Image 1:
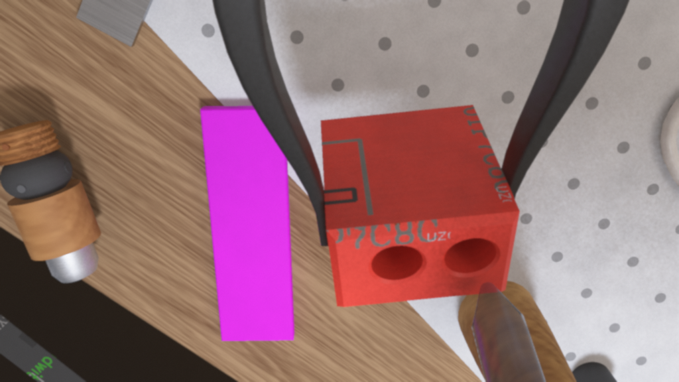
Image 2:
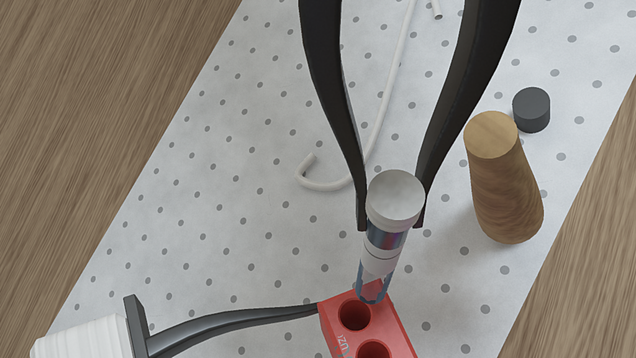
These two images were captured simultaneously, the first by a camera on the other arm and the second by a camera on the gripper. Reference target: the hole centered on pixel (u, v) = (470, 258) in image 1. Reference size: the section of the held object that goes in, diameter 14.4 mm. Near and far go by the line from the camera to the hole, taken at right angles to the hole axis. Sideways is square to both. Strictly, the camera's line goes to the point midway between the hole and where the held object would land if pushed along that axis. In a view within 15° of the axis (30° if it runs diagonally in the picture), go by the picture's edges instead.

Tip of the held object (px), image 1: (486, 285)
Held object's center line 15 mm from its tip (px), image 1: (499, 330)
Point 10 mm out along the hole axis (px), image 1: (479, 285)
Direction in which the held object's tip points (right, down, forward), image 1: [-0.04, -0.69, 0.72]
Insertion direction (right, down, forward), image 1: [-0.05, -0.66, 0.75]
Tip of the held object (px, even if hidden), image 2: (368, 297)
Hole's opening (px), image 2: (355, 314)
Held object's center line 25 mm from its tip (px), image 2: (372, 280)
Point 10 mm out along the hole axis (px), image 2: (355, 308)
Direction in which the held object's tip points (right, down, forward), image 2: [0.01, 0.49, 0.87]
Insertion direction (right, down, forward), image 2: [0.05, 0.49, 0.87]
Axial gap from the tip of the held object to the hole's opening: 3.6 mm
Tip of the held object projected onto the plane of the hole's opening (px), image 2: (368, 299)
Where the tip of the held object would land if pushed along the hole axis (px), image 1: (483, 276)

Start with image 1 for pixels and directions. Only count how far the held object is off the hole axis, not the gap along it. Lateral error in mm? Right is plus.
1.9 mm

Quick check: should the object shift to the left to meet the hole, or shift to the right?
It should shift to the left.

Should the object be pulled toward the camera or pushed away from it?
pulled

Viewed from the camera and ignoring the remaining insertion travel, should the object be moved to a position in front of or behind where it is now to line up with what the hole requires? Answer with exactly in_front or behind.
in_front

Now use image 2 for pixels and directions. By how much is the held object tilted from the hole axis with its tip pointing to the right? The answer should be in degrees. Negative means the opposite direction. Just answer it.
-2.3
